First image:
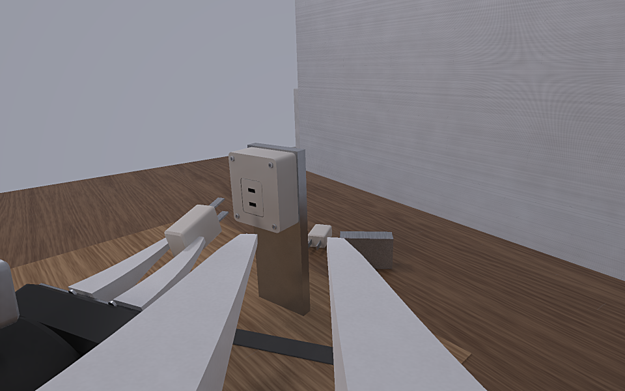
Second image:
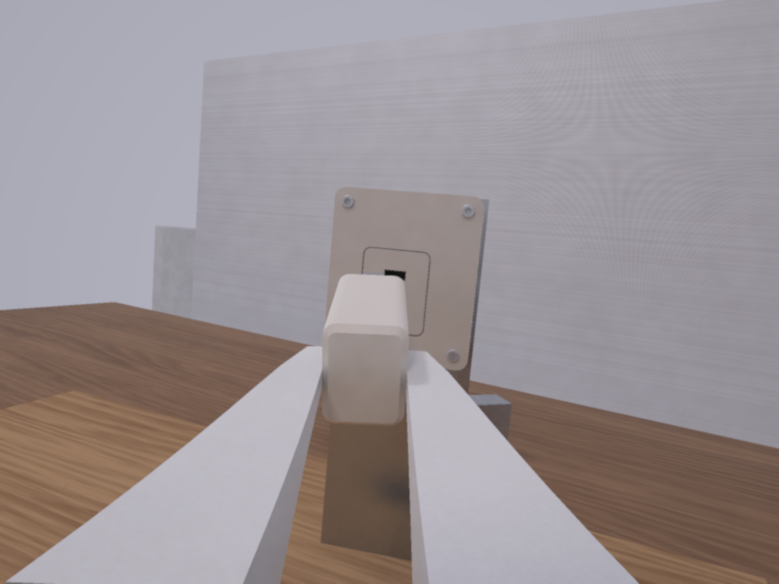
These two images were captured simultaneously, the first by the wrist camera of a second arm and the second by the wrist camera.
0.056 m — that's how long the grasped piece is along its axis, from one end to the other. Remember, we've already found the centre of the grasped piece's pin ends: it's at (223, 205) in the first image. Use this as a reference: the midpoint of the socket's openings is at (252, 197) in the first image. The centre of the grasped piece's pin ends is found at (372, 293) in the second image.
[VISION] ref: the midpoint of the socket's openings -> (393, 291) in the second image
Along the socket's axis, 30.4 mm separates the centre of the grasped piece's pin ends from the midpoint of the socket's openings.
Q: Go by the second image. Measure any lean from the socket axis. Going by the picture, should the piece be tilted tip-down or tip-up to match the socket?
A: tip-down
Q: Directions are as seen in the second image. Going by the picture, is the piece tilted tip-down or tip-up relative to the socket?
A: tip-up
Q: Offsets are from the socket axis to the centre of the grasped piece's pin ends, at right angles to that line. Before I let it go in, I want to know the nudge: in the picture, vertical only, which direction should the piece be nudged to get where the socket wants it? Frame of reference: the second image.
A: Down
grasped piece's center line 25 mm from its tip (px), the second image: (369, 323)
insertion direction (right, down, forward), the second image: [0.18, -0.09, 0.98]
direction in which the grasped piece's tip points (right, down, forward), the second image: [0.00, -0.33, 0.95]
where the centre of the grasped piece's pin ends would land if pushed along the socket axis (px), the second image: (389, 285)
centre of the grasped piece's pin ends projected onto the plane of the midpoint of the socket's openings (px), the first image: (250, 195)
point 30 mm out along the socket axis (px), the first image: (225, 207)
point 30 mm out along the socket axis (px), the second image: (377, 299)
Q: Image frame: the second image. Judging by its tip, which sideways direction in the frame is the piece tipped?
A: Left
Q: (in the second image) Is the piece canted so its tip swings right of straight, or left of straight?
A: Left
